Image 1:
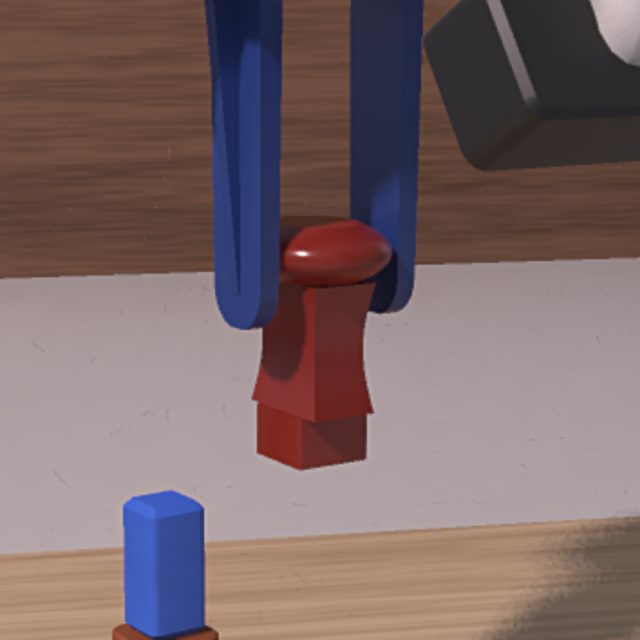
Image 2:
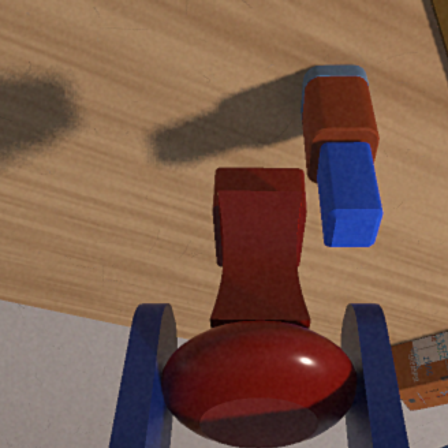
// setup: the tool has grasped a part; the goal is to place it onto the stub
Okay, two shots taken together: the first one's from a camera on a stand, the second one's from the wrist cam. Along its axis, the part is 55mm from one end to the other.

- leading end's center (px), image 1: [311, 456]
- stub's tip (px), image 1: [163, 498]
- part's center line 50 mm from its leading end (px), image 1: [313, 241]
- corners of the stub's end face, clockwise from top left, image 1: [131, 497], [171, 489], [195, 500], [154, 507]
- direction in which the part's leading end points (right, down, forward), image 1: [-0.01, 1.00, 0.08]
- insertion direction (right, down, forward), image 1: [0.01, 1.00, 0.07]
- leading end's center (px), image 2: [258, 201]
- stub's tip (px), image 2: [353, 234]
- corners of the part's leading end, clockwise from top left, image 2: [214, 165], [304, 167], [297, 231], [219, 230]
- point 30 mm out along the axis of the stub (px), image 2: [366, 324]
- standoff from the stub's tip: 10.7 mm
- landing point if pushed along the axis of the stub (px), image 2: [258, 169]
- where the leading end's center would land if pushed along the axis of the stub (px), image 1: [311, 501]
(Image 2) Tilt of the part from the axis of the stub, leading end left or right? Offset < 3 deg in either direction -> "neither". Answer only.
neither
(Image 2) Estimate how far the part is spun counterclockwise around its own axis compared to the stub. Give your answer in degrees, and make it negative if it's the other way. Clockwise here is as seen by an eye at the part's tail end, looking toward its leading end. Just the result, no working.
-1
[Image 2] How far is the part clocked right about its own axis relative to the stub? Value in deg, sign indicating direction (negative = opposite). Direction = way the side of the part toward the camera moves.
1
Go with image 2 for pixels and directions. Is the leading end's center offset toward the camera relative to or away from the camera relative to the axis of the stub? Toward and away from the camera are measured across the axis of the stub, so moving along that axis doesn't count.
toward
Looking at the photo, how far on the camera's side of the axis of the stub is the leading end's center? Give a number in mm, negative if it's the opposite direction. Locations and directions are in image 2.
26.4
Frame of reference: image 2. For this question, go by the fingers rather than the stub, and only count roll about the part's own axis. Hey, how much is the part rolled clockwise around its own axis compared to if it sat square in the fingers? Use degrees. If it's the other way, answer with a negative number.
1
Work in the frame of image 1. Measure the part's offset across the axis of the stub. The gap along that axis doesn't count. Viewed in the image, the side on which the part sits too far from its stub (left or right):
Right
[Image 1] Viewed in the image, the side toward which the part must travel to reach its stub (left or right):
Left
